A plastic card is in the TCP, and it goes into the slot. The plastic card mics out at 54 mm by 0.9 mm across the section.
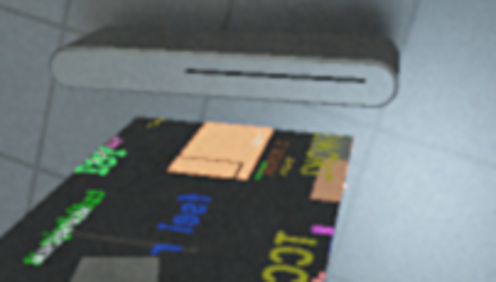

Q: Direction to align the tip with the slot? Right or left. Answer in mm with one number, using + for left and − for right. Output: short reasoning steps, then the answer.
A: Tip at [241, 127], slot at [272, 75]
Gap along the axis ≈ 42.6 mm
Pushed straight in, it lands at [272, 80]
Its miss has a component of 0.3 px right
Scale that way ≈ 3.32 px/mm
Offset = 0.3 / 3.32 = 0.1 mm
Answer: +0.1

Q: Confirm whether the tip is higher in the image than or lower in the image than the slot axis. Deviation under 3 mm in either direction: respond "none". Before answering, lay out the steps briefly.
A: Tip at [241, 127], slot at [272, 75]
Gap along the axis ≈ 42.6 mm
Pushed straight in, it lands at [272, 80]
Its miss has a component of 4.6 px down in the image
Scale that way ≈ 3.23 px/mm
Offset = 4.6 / 3.23 = 1.4 mm
Answer: none

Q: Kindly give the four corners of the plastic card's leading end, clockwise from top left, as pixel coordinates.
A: [142, 116], [348, 135], [348, 138], [142, 119]

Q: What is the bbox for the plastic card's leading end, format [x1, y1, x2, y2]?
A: [142, 116, 348, 138]

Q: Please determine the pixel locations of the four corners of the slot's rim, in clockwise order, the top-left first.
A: [187, 68], [362, 78], [362, 83], [187, 73]

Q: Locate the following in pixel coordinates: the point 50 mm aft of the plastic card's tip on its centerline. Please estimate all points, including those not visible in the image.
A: [179, 219]

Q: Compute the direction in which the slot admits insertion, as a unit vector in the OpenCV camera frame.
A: [0.26, -0.20, 0.94]

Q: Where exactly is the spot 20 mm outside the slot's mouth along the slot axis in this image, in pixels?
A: [259, 94]

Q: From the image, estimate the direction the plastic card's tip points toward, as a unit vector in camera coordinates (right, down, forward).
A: [0.26, -0.20, 0.94]

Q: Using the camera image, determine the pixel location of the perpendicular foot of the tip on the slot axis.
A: [241, 121]

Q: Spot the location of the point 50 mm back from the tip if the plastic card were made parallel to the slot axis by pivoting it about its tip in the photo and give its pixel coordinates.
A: [179, 219]

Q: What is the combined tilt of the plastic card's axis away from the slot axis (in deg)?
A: 0°
